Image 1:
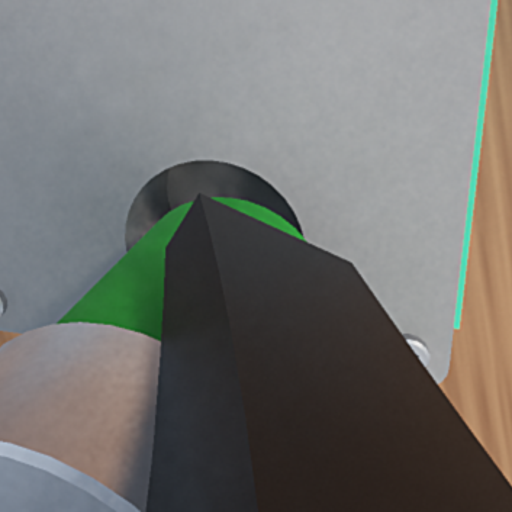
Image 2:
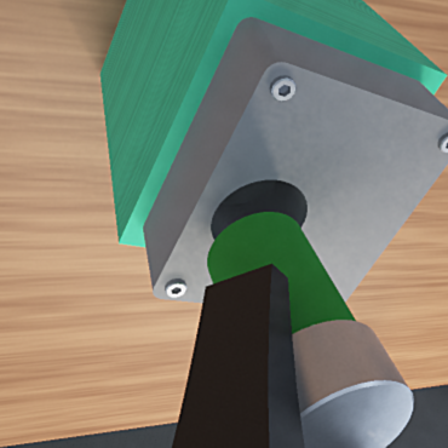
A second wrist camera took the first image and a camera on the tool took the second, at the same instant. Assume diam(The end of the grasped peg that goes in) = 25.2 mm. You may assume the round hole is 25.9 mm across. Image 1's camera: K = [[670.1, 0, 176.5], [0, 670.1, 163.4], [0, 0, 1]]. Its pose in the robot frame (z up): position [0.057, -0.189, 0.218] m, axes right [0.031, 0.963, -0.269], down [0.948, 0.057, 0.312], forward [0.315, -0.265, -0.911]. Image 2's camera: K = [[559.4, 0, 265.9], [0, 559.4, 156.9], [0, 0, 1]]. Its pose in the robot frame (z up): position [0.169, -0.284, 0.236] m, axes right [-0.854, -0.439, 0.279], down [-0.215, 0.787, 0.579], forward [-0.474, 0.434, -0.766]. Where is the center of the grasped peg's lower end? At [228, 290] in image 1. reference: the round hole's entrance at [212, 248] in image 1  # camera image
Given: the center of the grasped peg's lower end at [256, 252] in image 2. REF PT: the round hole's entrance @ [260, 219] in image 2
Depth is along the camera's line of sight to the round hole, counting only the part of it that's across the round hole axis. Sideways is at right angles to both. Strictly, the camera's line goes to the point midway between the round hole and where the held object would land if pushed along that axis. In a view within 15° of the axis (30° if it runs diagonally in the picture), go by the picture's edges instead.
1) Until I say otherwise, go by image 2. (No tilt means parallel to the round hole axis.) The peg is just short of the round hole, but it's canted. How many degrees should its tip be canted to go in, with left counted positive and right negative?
-4°

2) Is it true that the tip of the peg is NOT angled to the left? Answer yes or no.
no

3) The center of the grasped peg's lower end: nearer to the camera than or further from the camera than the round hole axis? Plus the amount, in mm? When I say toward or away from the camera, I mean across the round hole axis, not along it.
further, 2 mm

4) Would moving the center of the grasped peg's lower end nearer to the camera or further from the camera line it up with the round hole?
nearer

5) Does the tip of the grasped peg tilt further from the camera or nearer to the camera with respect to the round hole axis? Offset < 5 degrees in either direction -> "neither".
neither
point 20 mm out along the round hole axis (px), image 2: [283, 277]
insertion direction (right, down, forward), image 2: [-0.28, -0.58, 0.77]
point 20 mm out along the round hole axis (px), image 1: [172, 323]
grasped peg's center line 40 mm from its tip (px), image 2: [322, 391]
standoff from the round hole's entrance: 8 mm
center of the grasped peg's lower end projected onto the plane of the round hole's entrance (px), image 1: [239, 261]
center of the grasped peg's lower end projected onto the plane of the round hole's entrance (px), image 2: [247, 229]
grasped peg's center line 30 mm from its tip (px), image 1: [140, 442]

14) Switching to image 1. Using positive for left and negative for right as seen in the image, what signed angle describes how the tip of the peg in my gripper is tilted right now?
-4°

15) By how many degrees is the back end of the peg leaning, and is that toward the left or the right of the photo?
4°, toward the left.
